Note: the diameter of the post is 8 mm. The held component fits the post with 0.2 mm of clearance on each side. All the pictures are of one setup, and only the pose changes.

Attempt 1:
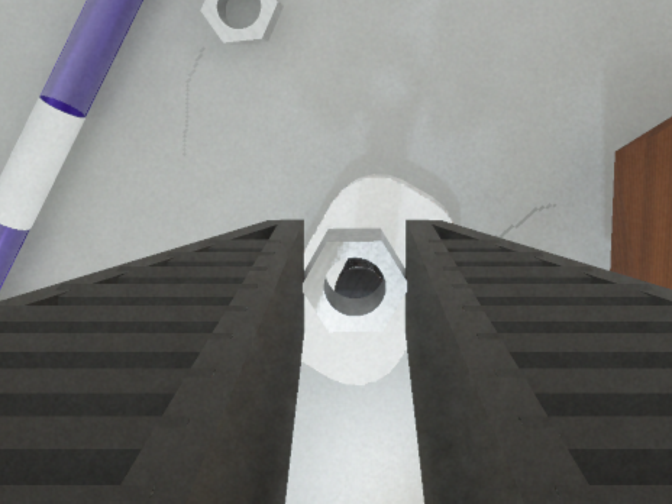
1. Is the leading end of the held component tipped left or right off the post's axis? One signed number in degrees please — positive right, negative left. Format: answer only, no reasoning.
-5

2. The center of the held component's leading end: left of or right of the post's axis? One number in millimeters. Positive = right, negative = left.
-0.3

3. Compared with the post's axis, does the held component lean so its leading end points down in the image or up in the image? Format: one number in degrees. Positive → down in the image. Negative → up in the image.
-8
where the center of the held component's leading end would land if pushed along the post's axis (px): (357, 264)
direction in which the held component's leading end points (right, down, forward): [0.00, -0.20, 0.98]

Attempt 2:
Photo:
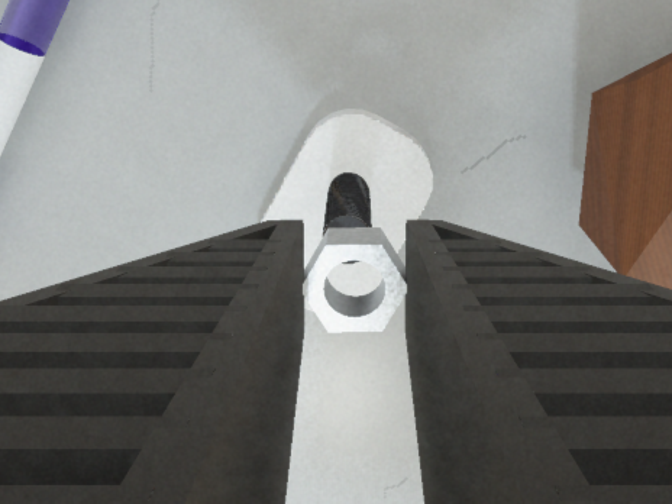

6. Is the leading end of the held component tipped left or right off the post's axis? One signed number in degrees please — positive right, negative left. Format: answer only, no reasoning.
+1

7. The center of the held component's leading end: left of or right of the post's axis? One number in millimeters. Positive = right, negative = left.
+1.2

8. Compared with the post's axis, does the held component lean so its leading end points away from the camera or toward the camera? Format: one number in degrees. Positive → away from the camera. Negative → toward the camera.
-4
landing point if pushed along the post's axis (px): (355, 253)
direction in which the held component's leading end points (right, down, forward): [0.02, -0.27, 0.96]

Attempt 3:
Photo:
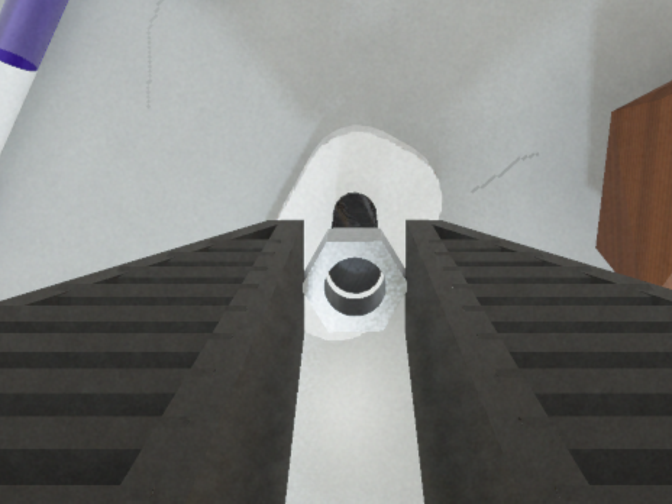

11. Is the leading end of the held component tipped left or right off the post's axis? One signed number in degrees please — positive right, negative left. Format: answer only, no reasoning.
0

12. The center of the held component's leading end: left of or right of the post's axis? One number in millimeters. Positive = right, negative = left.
0.0

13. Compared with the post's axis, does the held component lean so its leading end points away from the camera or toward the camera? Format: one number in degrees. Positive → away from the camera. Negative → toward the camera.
0
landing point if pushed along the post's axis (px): (354, 270)
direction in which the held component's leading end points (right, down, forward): [0.00, -0.20, 0.98]
